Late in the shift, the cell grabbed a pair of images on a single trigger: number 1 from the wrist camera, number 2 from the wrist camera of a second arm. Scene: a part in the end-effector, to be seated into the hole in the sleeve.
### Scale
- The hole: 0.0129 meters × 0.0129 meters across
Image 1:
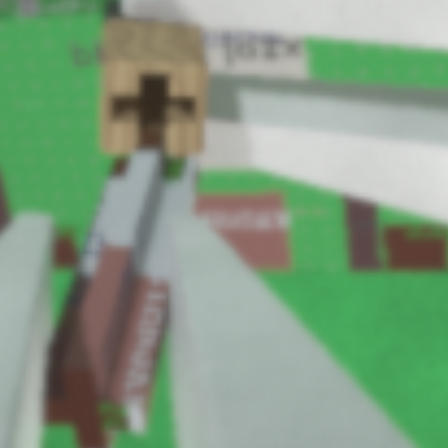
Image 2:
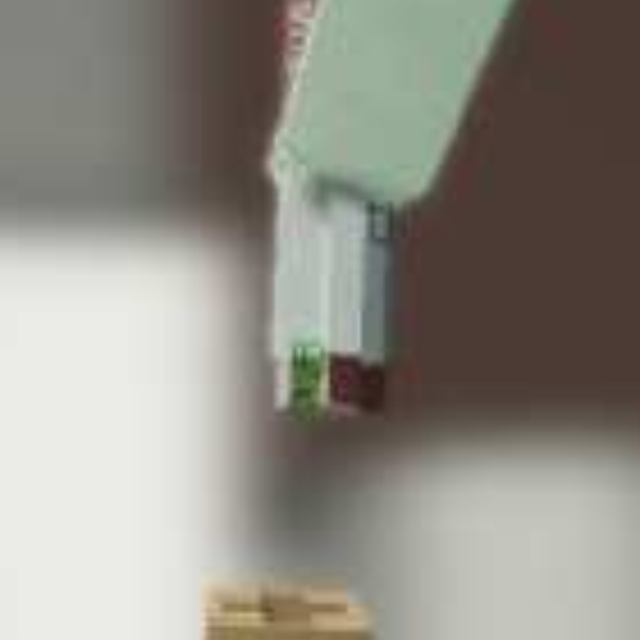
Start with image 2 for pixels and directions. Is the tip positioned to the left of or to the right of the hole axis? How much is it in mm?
3 mm right

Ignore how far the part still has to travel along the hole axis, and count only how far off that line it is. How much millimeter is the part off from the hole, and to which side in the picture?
3 mm to the right

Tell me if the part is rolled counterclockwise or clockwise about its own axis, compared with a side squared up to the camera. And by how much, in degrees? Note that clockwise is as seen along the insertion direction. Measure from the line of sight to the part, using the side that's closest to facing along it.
14 degrees counterclockwise

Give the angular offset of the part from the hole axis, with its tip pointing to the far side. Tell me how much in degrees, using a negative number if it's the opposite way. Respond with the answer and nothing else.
-11
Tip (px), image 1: (157, 166)
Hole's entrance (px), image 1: (153, 109)
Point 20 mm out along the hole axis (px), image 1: (157, 186)
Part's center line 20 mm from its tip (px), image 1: (130, 260)
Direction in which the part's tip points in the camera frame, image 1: [0.21, -0.38, 0.90]
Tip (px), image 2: (327, 412)
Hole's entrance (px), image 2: (285, 608)
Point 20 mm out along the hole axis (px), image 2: (293, 415)
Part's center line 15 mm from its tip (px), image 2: (332, 267)
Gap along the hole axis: 20 mm
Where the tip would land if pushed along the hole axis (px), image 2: (317, 608)
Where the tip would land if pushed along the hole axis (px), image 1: (152, 89)

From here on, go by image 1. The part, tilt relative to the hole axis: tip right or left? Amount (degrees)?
11 degrees right

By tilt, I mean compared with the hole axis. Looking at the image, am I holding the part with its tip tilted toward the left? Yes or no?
No

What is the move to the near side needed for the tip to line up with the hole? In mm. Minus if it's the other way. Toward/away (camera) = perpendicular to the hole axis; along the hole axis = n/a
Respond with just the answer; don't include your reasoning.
-3

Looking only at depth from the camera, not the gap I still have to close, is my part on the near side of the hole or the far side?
It's on the near side.
